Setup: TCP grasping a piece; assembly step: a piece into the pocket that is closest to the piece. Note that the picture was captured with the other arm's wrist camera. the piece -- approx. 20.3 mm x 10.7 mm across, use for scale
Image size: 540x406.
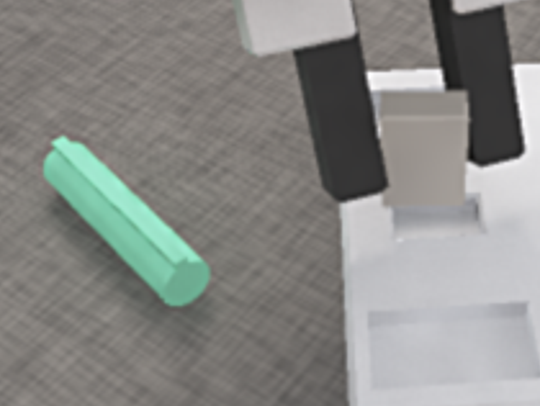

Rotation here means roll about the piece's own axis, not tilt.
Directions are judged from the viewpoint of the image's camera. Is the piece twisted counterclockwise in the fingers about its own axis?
No
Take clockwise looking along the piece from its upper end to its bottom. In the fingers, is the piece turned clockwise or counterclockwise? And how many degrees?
Clockwise, 18.9 degrees
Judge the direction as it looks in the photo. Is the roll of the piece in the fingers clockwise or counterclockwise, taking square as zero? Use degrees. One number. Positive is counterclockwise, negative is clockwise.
-18.9
